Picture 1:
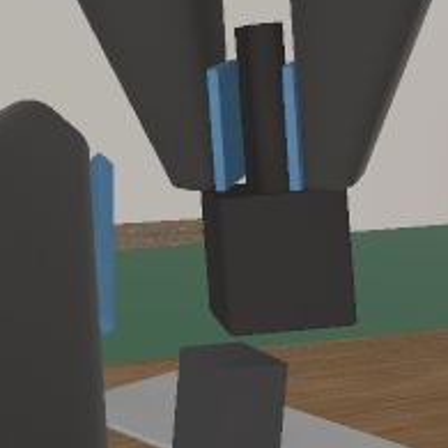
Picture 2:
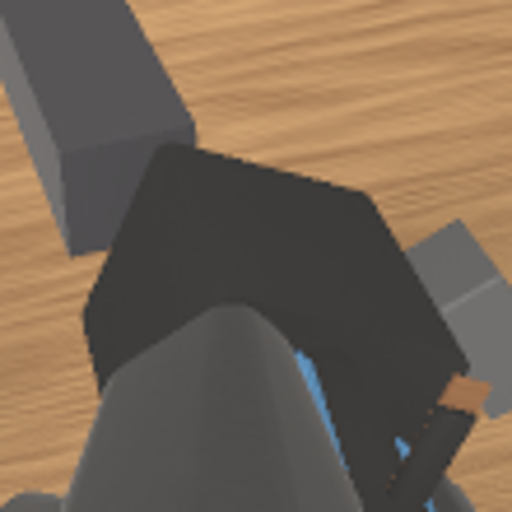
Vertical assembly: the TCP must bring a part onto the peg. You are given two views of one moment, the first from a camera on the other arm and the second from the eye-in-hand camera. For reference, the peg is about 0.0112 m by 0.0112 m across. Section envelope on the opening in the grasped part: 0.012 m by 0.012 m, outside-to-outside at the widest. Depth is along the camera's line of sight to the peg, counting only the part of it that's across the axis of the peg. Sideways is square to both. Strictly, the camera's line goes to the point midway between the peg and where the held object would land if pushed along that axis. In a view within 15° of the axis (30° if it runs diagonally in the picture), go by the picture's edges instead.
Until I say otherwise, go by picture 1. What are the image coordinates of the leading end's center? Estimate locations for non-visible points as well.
[280, 318]

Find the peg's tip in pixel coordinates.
[233, 355]

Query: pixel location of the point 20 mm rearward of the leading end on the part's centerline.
[269, 181]

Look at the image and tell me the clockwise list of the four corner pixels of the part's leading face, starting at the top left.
[208, 311], [325, 300], [359, 325], [229, 337]

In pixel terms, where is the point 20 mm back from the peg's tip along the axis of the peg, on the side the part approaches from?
[245, 220]

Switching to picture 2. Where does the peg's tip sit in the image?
[131, 192]

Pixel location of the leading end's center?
[223, 258]

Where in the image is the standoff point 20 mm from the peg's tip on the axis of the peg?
[218, 377]

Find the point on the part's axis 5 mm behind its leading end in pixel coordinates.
[239, 298]

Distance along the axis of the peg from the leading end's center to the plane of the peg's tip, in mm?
6.1 mm

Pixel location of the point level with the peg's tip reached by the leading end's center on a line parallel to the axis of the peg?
[197, 209]

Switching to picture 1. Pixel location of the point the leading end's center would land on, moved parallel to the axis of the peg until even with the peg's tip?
[276, 358]

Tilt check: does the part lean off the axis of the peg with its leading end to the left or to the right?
right

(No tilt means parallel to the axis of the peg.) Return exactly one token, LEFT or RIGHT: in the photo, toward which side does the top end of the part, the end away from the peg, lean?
LEFT

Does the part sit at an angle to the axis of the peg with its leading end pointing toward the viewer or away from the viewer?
toward

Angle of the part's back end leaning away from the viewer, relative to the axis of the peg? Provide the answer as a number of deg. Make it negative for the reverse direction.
2

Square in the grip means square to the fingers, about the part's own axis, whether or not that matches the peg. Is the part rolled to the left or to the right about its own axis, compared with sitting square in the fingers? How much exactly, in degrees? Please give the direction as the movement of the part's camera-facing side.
27 deg right

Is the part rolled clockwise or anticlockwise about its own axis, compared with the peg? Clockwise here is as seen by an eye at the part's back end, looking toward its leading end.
clockwise

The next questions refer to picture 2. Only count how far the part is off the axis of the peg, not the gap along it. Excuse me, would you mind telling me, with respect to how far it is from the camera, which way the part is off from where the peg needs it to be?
Too far from the camera

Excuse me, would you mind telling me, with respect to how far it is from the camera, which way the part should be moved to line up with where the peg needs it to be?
Nearer the camera
